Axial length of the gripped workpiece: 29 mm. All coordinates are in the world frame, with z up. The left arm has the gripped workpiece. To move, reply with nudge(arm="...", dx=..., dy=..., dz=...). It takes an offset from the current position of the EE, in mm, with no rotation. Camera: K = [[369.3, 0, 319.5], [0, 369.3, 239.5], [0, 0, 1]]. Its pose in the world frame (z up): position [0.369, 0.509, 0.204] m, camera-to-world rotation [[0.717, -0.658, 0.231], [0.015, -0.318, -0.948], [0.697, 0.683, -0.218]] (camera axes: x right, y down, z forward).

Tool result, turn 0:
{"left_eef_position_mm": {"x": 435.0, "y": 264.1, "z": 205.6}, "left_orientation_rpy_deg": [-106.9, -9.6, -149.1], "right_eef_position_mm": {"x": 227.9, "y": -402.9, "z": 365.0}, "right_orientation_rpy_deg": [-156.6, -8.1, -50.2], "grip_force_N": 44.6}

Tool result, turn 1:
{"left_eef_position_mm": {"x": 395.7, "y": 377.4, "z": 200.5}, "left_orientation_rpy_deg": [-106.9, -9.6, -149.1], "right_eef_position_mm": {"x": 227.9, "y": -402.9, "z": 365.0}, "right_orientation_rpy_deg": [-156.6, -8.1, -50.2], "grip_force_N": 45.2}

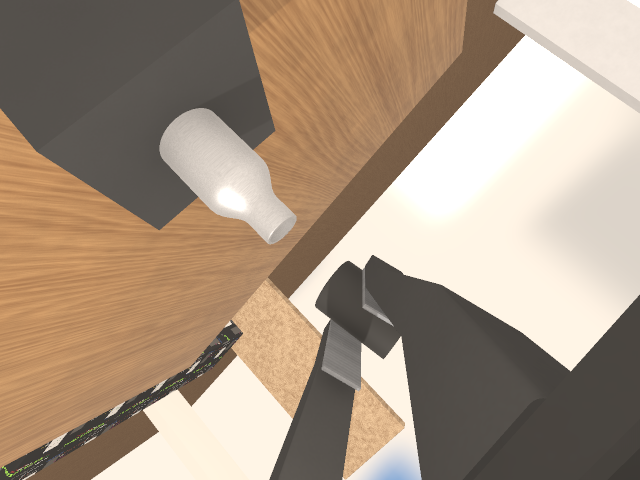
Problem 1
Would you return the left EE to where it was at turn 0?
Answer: nudge(arm="left", dx=39.3, dy=-113.3, dz=5.1)
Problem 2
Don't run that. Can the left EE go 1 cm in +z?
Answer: nudge(arm="left", dx=0.0, dy=0.0, dz=10.0)
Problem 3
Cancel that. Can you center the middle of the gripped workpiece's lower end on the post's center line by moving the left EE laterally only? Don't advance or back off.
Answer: nudge(arm="left", dx=1.0, dy=-0.3, dz=0.0)
